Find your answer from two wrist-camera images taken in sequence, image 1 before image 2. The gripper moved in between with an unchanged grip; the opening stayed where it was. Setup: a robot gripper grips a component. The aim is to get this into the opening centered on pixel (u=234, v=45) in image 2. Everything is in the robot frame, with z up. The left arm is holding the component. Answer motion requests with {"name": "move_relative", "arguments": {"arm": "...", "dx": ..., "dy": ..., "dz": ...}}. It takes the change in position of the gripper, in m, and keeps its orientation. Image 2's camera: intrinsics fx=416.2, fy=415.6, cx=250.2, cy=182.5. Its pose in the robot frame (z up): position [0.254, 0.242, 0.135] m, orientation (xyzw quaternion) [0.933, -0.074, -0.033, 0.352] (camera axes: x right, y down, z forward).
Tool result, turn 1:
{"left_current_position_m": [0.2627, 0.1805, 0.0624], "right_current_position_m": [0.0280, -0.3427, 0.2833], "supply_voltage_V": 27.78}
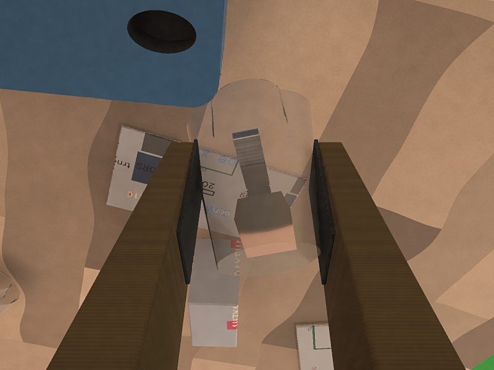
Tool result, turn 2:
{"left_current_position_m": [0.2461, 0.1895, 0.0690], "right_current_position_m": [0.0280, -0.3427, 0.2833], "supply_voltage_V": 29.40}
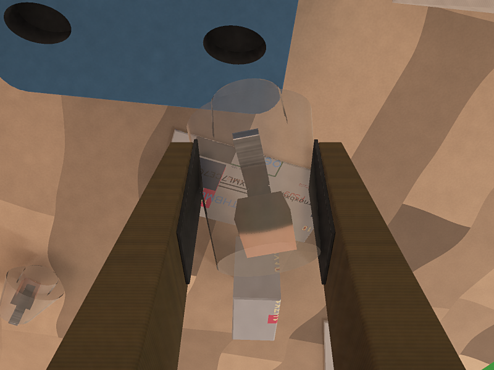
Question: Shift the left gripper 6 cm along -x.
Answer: {"name": "move_relative", "arguments": {"arm": "left", "dx": -0.0600, "dy": 0.0000, "dz": 0.0000}}

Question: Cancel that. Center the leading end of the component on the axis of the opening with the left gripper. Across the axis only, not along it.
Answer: {"name": "move_relative", "arguments": {"arm": "left", "dx": -0.0028, "dy": 0.0035, "dz": 0.0000}}

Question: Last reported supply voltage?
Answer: 29.40 V
